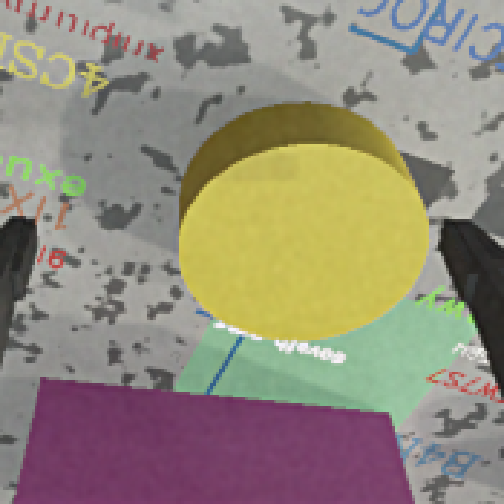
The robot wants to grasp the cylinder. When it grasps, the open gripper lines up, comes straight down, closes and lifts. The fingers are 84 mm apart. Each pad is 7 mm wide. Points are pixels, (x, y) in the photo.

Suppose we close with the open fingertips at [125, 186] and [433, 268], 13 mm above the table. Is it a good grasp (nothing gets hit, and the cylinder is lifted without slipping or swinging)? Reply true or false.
true
